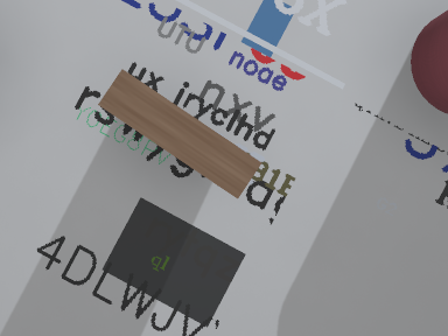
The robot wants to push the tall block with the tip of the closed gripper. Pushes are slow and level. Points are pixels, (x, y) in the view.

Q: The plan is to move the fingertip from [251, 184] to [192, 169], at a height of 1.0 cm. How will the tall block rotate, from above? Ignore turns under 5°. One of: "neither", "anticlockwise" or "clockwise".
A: clockwise
